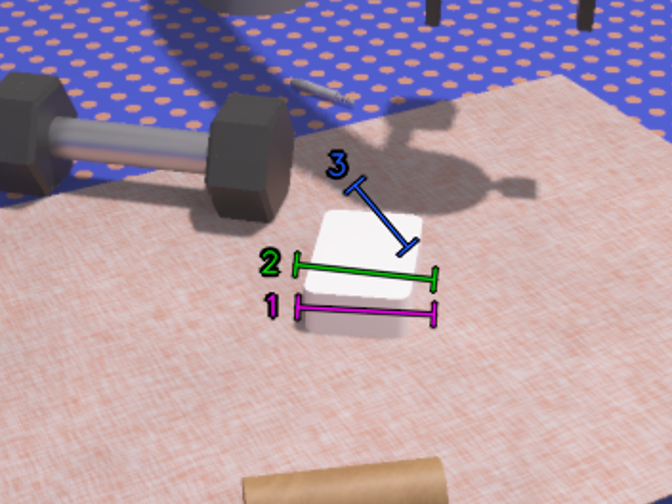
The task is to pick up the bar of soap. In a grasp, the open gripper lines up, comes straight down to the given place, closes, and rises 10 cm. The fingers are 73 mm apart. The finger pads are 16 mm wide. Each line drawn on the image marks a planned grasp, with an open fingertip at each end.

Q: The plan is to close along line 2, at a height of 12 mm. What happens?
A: It's held firmly, and lifts cleanly.
